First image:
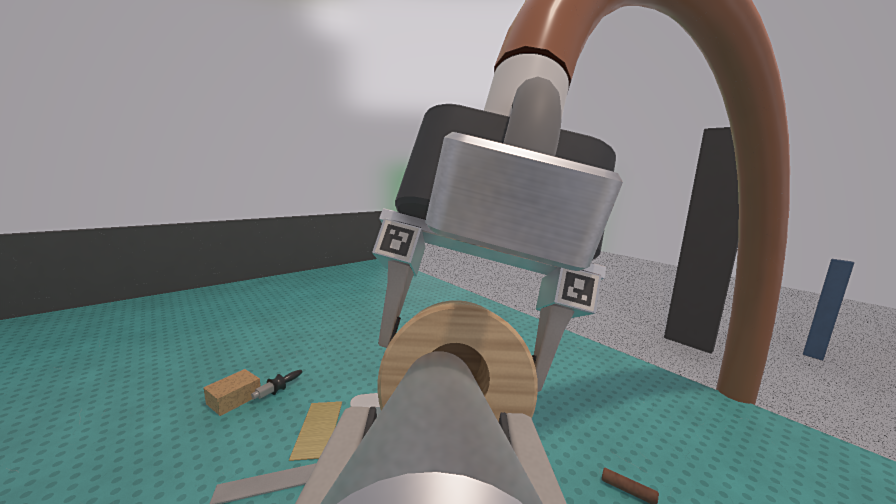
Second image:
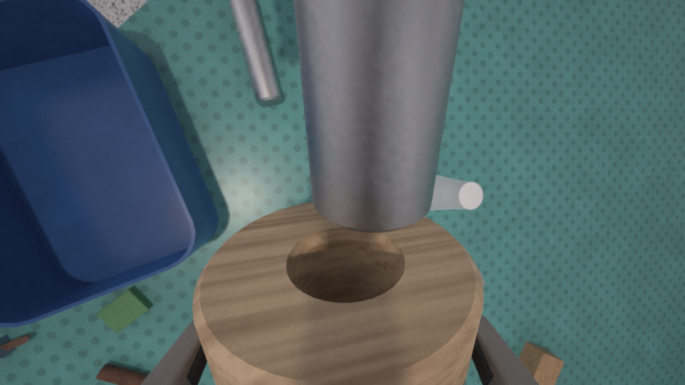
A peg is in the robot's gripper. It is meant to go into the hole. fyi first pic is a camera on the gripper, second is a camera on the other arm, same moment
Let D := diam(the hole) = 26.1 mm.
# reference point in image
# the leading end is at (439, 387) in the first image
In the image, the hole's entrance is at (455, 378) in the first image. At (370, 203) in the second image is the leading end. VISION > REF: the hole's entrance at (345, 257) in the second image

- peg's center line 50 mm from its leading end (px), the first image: (436, 438)
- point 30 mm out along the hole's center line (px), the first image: (457, 406)
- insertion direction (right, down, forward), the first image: [0.00, 0.10, 1.00]
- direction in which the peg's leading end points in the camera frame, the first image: [-0.02, 0.19, 0.98]
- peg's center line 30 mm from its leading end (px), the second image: (375, 34)
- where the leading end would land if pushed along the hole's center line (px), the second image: (369, 253)
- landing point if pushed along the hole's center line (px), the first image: (439, 377)
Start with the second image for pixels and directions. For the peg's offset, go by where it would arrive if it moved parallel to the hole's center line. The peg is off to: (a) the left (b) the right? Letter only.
b
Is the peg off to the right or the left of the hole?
It's off to the right.
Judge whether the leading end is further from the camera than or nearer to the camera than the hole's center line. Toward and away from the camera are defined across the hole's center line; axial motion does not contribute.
further
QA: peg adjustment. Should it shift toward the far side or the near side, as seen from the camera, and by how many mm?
Near side, 1 mm
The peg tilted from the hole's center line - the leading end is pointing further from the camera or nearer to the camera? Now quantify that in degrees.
further, 6°
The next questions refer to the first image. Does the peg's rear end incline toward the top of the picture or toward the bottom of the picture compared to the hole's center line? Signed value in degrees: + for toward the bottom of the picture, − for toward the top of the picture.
-6
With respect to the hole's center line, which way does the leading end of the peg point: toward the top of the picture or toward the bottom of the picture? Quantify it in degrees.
down, 6°
